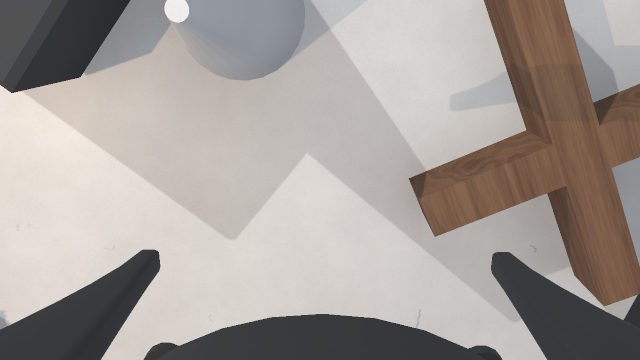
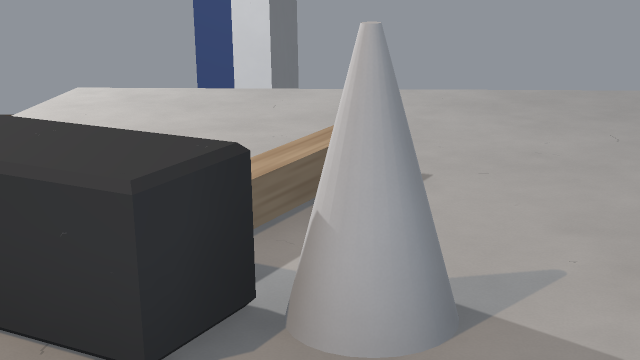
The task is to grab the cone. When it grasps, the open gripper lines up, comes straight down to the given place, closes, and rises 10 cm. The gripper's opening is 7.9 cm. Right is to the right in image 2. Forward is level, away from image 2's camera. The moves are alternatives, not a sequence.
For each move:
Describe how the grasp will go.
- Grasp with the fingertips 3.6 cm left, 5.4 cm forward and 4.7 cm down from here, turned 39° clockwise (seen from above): A finger catches its edge, and pushes it aside.
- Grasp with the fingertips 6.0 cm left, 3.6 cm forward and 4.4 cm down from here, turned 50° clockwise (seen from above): The fingers miss it, and close on air.
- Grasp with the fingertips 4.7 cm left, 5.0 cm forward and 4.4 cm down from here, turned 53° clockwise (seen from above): It's held firmly, and lifts cleanly.
